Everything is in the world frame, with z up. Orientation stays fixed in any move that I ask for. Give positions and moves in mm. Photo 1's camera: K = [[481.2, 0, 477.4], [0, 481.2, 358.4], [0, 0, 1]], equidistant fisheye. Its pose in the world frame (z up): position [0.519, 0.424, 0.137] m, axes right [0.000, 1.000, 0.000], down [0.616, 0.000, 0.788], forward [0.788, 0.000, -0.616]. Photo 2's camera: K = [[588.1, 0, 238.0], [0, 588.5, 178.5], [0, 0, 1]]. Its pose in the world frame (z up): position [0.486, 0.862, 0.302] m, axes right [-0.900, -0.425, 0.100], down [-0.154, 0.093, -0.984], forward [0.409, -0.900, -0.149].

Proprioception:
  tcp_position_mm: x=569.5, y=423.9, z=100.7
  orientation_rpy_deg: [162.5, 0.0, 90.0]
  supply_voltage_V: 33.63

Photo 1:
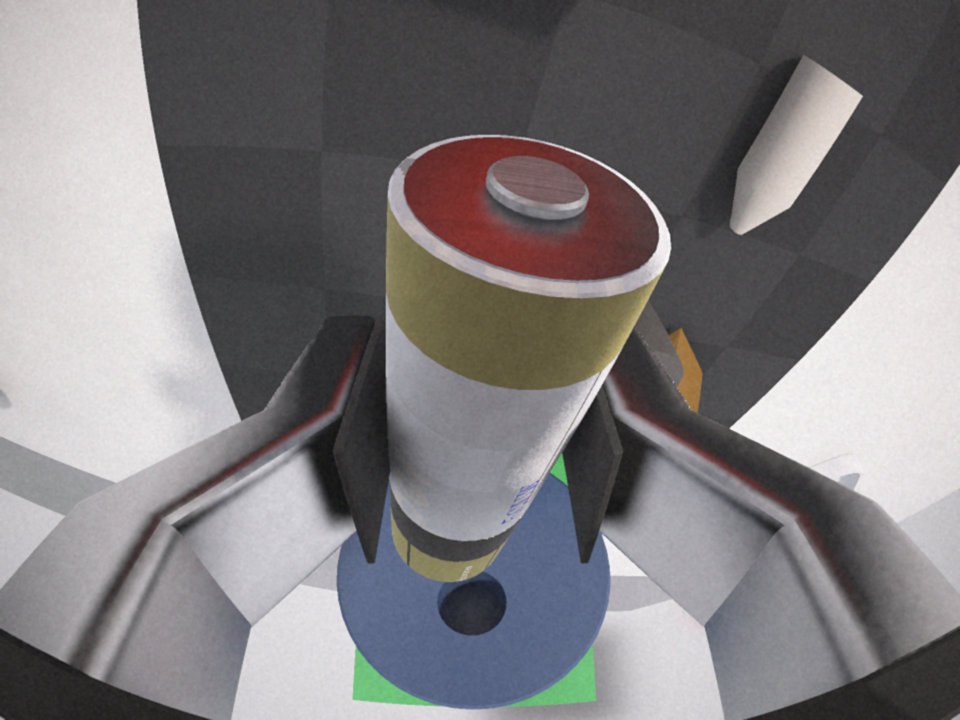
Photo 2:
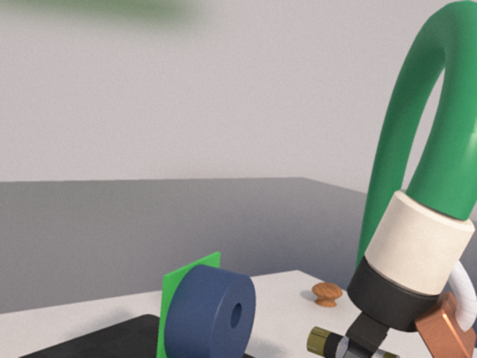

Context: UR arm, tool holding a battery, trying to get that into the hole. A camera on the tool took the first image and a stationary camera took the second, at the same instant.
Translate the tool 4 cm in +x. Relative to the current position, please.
x=40.0, y=0.0, z=0.0
